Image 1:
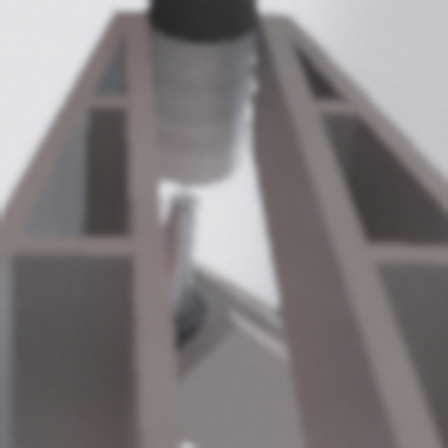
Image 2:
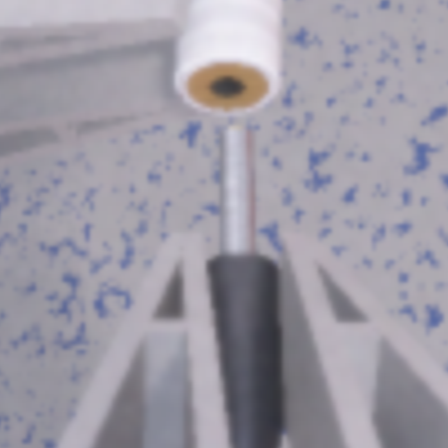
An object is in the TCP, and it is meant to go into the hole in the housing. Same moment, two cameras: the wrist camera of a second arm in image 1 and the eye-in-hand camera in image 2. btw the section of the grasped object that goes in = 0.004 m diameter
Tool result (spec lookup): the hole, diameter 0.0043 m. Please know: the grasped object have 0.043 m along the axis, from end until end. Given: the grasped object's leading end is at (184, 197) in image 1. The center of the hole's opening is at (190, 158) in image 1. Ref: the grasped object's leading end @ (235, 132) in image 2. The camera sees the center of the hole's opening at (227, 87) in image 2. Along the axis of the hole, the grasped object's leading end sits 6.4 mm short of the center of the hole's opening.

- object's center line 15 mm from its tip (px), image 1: (175, 290)
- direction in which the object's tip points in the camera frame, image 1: [0.04, -0.82, -0.57]
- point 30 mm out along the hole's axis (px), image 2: (219, 317)
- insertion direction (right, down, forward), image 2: [0.07, -0.90, 0.43]
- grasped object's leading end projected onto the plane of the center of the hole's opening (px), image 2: (237, 86)
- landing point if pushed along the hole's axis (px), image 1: (187, 153)
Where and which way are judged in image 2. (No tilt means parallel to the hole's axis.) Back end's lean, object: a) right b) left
a
